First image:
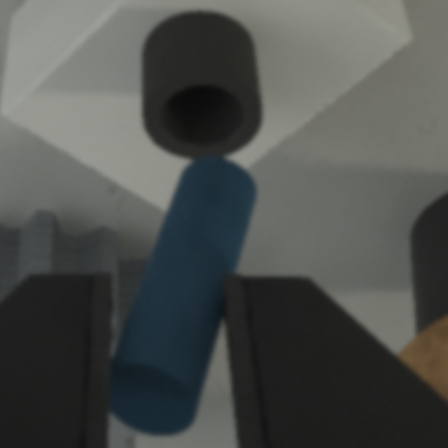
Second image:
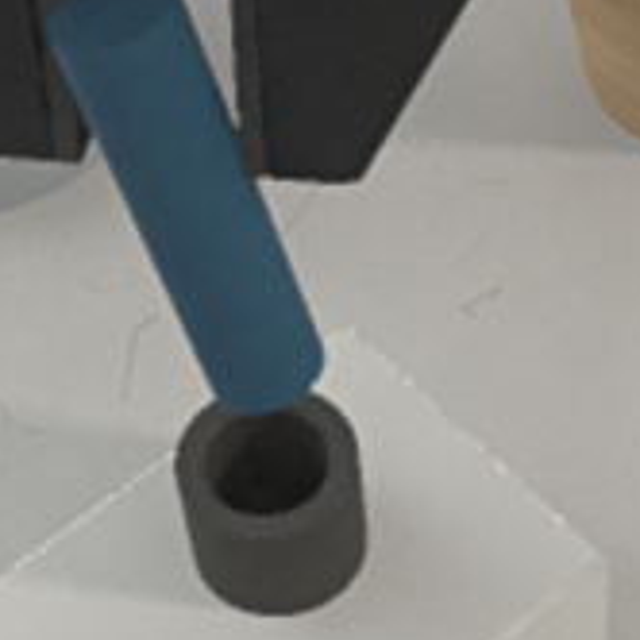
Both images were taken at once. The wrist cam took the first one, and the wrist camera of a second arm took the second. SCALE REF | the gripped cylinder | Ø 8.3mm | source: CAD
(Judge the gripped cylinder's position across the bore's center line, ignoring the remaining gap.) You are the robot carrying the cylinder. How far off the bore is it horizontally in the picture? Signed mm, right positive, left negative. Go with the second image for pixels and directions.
+1.1 mm

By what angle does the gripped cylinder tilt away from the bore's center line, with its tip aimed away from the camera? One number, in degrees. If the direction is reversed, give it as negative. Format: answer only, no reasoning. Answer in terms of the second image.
-13

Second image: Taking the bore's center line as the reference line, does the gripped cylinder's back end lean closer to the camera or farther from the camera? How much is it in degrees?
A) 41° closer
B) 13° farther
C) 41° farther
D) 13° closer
B

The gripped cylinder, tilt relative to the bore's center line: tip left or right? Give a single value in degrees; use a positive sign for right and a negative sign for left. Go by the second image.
+11

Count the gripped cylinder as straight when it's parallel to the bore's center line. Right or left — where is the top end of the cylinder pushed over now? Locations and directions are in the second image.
It is pushed over to the left.
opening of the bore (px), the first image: (202, 117)
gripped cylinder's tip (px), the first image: (217, 188)
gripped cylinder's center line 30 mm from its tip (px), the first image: (150, 394)
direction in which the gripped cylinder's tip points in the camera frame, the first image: [0.34, -0.49, 0.80]
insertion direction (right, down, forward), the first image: [0.09, -0.63, 0.77]
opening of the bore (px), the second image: (266, 459)
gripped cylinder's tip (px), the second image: (268, 369)
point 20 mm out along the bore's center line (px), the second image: (239, 291)
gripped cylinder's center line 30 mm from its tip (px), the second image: (116, 18)
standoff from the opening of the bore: 11.2 mm
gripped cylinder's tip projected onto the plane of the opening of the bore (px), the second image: (282, 459)
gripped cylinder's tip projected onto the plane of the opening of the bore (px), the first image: (212, 116)
